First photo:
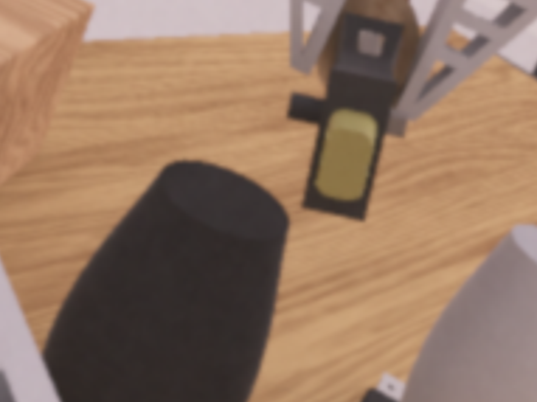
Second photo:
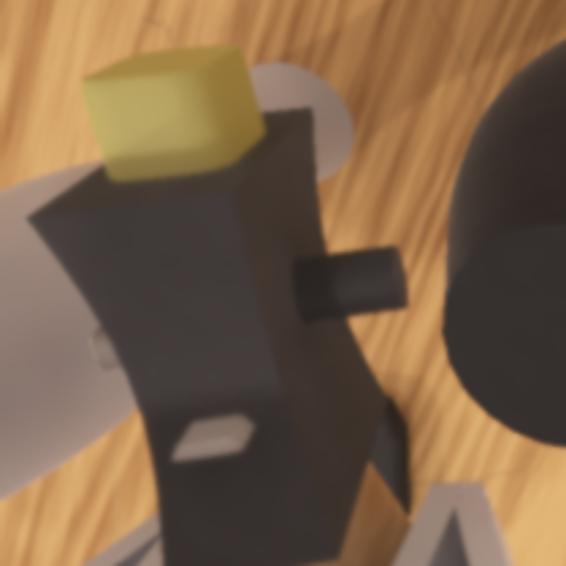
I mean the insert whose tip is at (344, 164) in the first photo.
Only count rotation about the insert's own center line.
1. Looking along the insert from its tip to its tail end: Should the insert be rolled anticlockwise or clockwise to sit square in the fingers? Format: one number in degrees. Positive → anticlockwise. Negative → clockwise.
-12.7
